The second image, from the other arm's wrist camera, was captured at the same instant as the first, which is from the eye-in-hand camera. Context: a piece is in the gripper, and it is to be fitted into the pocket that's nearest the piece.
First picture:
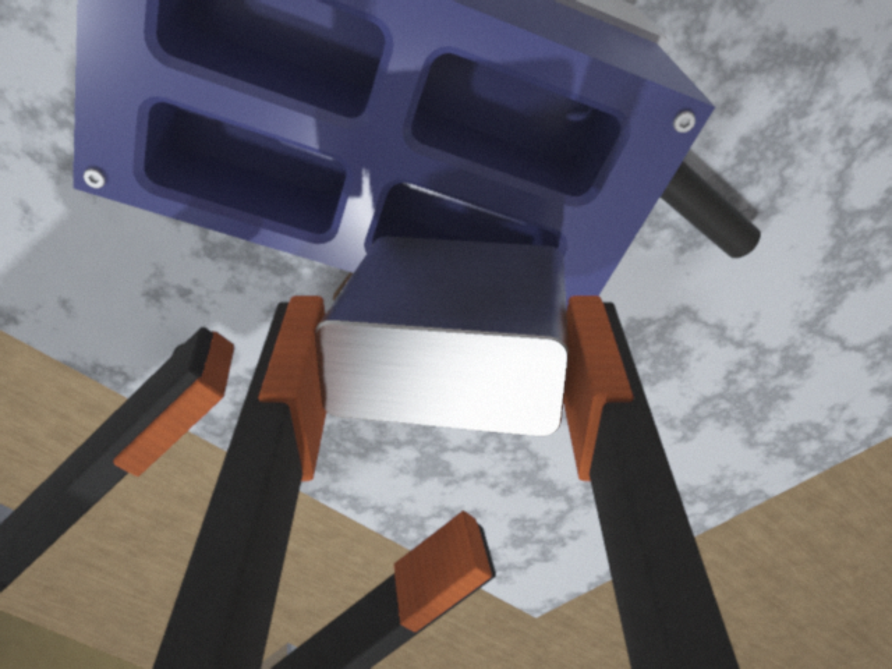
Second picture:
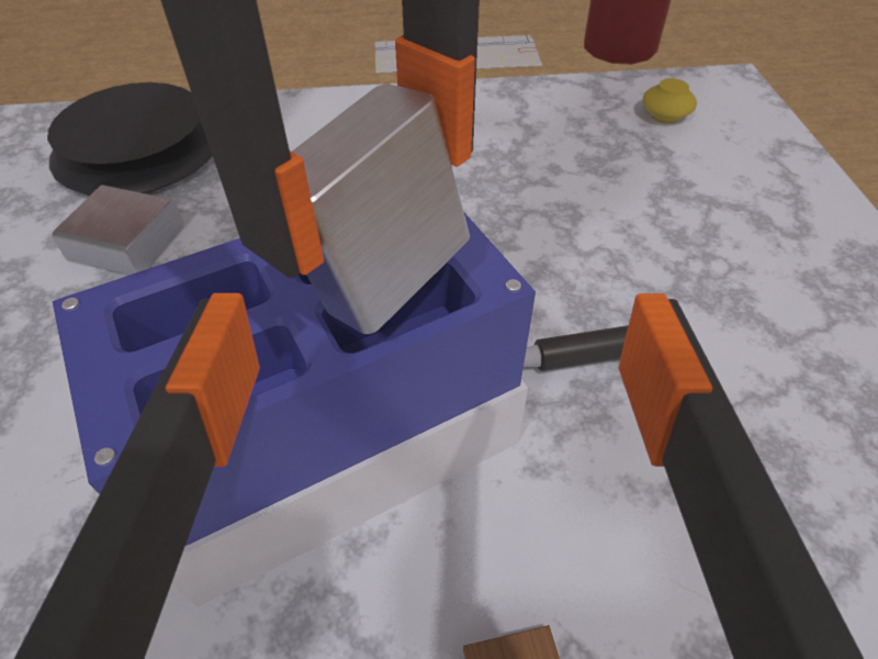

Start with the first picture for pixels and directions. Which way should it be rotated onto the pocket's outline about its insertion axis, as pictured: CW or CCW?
CW
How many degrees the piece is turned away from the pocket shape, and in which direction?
20° counterclockwise
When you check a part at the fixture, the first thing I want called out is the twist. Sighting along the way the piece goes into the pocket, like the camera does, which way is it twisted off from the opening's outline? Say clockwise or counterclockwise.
counterclockwise
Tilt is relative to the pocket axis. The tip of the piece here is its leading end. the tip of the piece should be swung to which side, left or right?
left
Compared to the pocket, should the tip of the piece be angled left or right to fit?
Left.
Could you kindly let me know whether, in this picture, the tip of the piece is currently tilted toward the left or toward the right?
The tip is tilted toward the right.
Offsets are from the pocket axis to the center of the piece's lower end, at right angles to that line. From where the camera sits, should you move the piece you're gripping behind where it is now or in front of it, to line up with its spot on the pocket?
In front
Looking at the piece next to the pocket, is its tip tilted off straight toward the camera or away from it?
Its tip is tilted off away from the camera.
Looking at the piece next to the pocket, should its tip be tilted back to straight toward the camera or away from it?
Its tip should be tilted back toward the camera.
